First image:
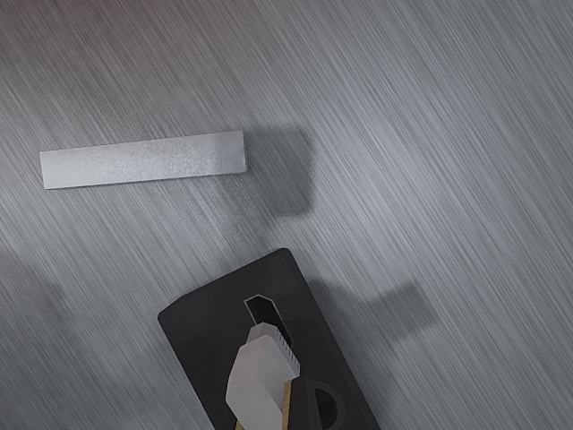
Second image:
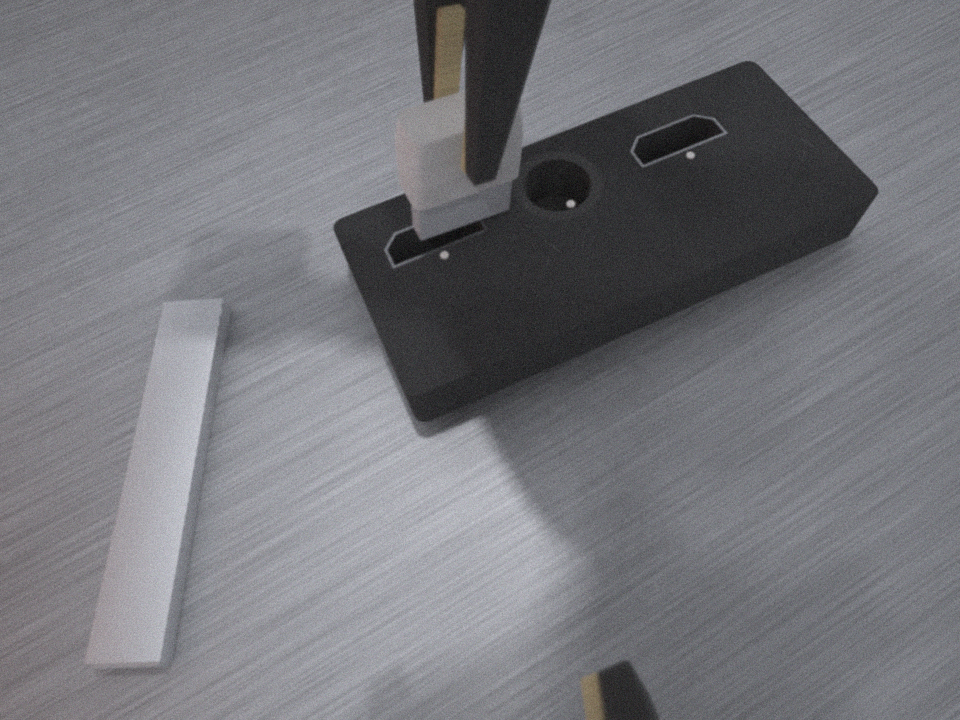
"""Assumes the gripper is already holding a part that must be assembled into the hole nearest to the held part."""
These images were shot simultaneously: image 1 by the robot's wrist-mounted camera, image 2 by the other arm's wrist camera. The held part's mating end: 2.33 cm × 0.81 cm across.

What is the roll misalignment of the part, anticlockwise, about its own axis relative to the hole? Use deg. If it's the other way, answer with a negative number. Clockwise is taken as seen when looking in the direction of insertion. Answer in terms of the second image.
+2
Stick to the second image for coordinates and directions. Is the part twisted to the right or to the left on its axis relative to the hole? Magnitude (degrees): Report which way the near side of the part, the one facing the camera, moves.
2° right
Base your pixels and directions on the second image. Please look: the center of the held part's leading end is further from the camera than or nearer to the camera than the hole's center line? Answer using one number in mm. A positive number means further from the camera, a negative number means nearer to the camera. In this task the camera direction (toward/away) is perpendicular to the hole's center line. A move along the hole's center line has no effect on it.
+2
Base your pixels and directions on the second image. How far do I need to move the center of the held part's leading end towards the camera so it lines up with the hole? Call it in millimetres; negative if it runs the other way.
+2
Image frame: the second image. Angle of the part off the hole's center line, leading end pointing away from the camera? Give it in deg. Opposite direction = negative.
-2
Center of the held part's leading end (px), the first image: (278, 350)
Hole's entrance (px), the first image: (271, 326)
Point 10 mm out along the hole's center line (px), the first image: (265, 340)
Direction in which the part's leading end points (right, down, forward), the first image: [0.07, -0.19, 0.98]
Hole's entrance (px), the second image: (433, 234)
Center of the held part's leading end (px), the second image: (458, 213)
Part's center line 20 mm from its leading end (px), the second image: (459, 150)
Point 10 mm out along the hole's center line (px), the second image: (427, 208)
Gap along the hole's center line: 4 mm
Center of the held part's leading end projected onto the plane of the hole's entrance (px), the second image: (460, 224)
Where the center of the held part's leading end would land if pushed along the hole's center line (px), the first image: (280, 344)
